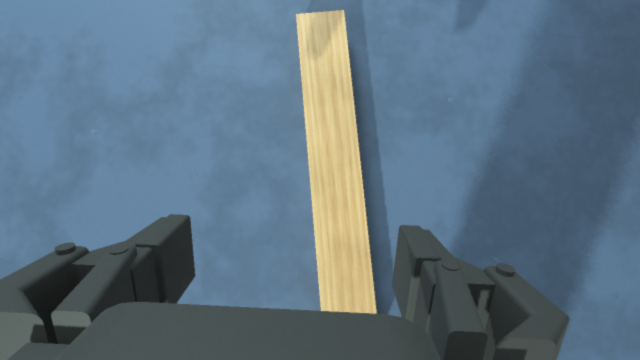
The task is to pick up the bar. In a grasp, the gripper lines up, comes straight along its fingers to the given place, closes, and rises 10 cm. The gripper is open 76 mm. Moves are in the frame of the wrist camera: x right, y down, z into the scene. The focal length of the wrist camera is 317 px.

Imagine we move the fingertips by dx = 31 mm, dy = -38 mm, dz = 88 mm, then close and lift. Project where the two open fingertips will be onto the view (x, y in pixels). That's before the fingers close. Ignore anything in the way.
(293, 161) and (409, 166)

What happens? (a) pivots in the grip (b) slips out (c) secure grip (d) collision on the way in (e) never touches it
c
